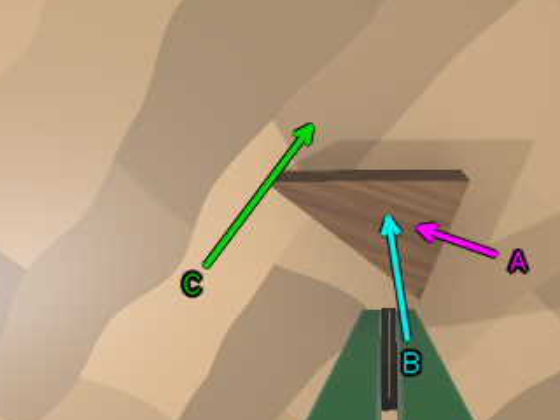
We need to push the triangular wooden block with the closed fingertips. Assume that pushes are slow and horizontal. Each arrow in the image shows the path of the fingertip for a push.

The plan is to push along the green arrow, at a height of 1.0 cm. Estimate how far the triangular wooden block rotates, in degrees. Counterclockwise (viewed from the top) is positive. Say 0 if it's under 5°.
-41
